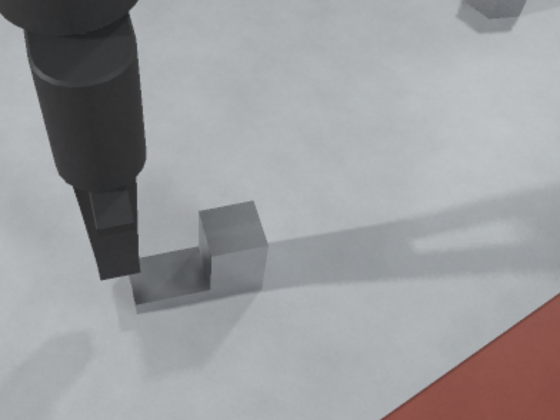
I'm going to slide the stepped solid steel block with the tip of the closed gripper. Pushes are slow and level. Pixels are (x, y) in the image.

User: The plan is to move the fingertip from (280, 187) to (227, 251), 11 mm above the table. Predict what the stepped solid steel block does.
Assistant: It slides, and turns clockwise by about 20° (seen from above).
